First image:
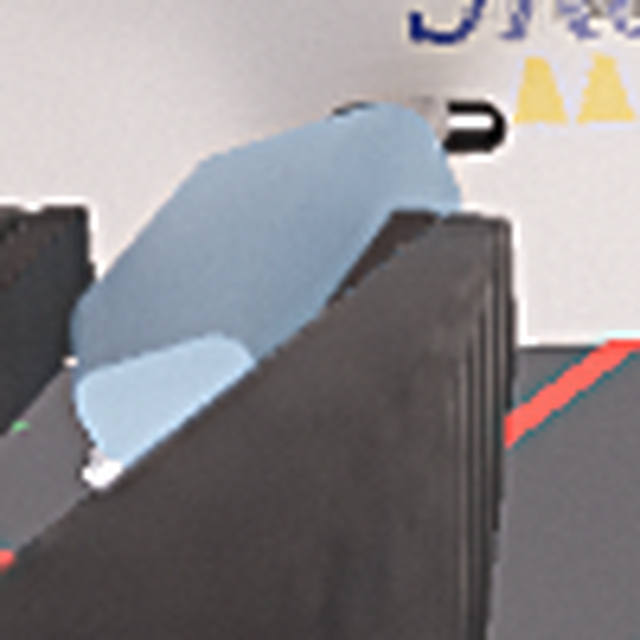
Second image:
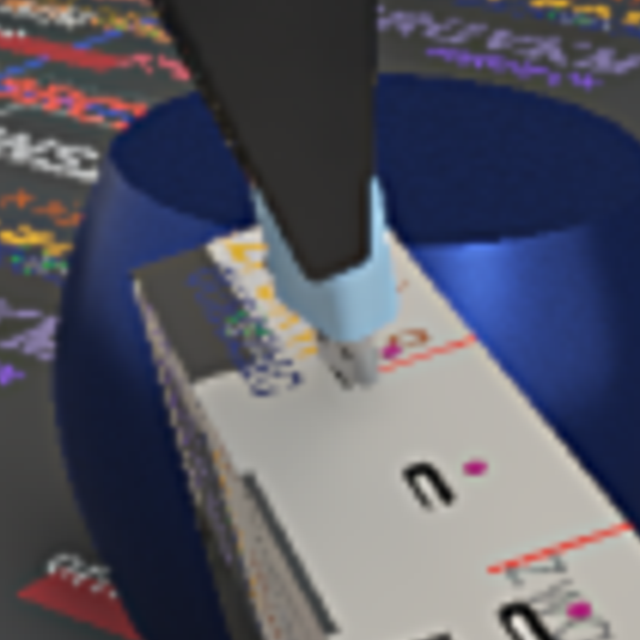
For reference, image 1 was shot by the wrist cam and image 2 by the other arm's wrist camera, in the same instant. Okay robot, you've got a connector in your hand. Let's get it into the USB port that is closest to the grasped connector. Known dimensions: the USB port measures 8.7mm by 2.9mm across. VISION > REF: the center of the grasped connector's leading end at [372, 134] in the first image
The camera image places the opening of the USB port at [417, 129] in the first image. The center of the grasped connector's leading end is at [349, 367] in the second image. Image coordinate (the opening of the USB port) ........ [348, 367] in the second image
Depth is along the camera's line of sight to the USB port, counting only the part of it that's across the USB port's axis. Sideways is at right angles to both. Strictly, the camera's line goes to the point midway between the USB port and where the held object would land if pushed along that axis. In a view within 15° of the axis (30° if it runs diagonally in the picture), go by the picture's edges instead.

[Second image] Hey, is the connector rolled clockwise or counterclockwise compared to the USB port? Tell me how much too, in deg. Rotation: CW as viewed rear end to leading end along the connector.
counterclockwise, 19.7°
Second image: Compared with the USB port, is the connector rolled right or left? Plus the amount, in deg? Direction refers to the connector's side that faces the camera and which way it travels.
right, 19.7°
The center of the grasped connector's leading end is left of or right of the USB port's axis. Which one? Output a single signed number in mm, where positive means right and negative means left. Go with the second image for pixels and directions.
0
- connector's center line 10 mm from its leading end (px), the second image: [332, 280]
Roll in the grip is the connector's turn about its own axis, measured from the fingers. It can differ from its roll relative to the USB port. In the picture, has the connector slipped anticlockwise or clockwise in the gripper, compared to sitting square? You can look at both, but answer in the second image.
anticlockwise
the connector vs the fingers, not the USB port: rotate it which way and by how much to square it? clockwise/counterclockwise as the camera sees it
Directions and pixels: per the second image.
clockwise, 19.5°
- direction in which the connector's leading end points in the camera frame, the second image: [0.24, 0.81, 0.54]
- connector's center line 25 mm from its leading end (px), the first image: [190, 379]
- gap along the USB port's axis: 1 mm
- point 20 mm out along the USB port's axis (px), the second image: [300, 177]
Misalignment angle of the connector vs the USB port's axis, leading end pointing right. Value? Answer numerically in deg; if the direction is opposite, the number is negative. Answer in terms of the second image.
-2.6
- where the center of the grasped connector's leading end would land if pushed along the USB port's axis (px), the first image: [375, 126]
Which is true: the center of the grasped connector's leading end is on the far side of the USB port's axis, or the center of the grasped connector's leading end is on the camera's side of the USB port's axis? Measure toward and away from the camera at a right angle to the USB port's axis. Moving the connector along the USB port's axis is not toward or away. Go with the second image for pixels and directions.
camera's side
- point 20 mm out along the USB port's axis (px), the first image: [360, 306]
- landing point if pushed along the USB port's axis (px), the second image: [352, 376]
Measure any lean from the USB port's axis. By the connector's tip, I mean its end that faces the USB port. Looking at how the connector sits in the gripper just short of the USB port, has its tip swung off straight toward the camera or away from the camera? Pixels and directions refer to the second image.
Its tip has swung 8.8° away from the camera.
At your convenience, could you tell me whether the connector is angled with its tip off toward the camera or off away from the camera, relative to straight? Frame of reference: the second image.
Away
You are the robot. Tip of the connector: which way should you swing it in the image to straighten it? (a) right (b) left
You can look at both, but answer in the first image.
b
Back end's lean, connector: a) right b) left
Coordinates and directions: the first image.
b
